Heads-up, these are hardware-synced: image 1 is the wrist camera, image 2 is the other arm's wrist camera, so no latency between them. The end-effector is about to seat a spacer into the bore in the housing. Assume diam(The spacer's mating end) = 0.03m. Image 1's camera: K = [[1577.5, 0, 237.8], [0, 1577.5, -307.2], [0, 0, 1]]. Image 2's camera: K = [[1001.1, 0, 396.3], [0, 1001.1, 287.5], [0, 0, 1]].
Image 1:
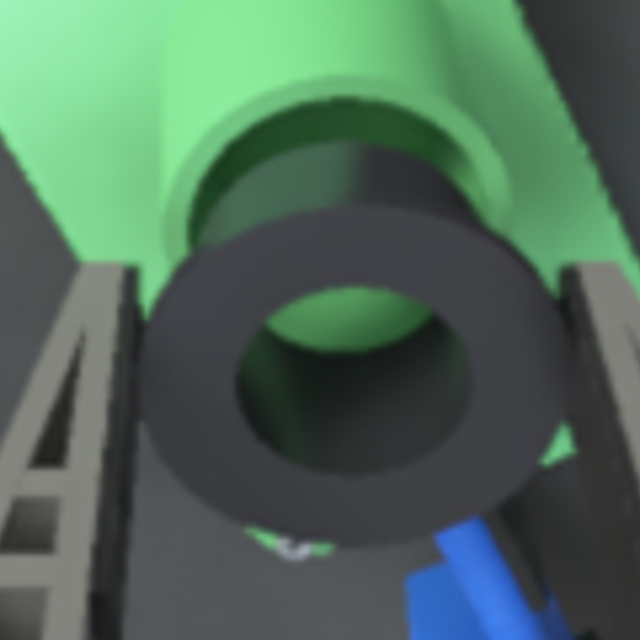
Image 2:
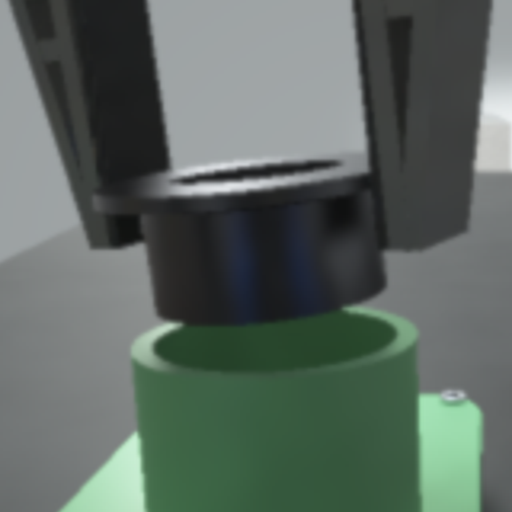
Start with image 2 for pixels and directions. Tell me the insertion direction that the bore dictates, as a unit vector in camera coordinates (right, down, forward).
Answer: [0.03, 0.98, 0.21]

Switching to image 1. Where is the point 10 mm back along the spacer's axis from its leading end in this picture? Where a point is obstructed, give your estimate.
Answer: (350, 336)

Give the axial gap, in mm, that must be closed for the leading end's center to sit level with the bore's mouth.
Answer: 5.6 mm

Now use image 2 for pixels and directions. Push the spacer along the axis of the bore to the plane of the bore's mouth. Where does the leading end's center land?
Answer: (275, 337)

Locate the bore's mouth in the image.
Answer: (276, 336)

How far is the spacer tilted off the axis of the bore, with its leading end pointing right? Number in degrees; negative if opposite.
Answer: 4

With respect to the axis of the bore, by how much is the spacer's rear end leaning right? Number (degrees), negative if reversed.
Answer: -4

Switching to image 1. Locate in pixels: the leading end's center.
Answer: (344, 264)

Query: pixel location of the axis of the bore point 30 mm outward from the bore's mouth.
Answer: (376, 446)

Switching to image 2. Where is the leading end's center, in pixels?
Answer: (272, 295)

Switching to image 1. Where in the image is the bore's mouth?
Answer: (338, 228)

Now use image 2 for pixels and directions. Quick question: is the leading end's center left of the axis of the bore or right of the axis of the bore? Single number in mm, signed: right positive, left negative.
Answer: -0.1

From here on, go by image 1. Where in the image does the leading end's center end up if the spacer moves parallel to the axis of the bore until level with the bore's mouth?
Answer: (338, 229)

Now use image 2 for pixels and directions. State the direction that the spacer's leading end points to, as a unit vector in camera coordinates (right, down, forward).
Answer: [0.10, 0.97, 0.21]

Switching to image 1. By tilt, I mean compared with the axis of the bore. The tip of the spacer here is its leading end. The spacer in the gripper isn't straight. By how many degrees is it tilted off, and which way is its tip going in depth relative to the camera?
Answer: 2°, tip toward the camera

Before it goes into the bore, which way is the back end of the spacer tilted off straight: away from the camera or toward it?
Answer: The back end is tilted 2° away from the camera.
